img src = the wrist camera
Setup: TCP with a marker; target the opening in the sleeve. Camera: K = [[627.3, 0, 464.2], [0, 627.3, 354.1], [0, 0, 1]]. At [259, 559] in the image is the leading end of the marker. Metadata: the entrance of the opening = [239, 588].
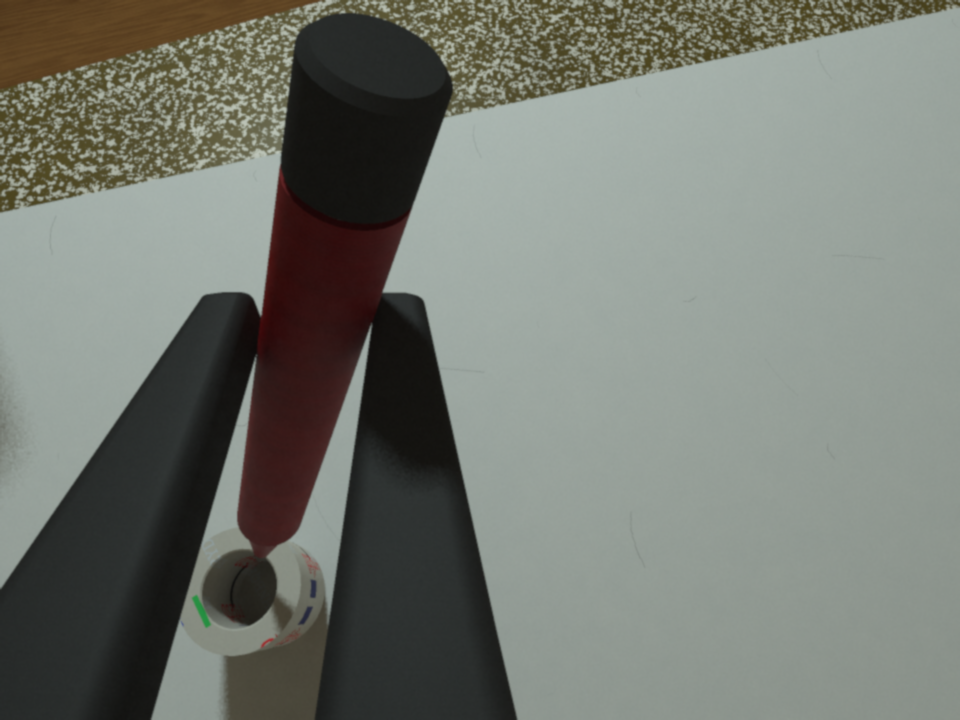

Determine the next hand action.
Tilt the marker's rear end 16 degrees toward the bottom of the picture and 14 degrees further from the camera, pivoting on its leading end. Shift the marker 7.9 mm toward the bottom of the picture and 5.5 mm further from the camera. Then guide it straight in.

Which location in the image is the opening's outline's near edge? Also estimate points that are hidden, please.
[275, 595]

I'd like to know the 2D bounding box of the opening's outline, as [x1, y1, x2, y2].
[201, 550, 276, 628]

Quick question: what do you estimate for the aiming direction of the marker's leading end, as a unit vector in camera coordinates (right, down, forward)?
[-0.32, 0.55, 0.77]

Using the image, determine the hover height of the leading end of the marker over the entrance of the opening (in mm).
9.1

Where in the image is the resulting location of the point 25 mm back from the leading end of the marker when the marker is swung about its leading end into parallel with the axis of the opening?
[230, 550]

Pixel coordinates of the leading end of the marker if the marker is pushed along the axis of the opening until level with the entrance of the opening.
[268, 562]

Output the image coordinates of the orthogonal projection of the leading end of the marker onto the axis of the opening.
[228, 587]
